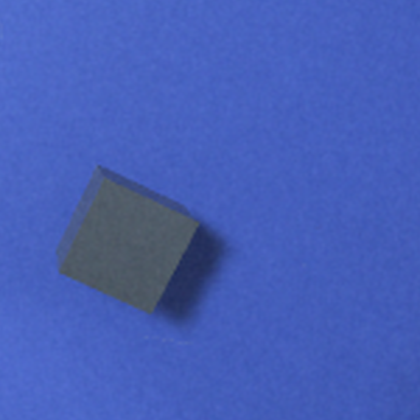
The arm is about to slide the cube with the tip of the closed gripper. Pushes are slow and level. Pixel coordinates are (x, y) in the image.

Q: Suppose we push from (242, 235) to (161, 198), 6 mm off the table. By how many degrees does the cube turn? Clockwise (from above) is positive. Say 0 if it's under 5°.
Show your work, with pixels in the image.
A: In the image, it goes mostly left.
The center of mass is at (123, 236). Projected to the push's height, it's at (120, 230).
The push's line passes above the center of mass.
Pushing left, above the center of mass, turns it counterclockwise.
Answer: -31
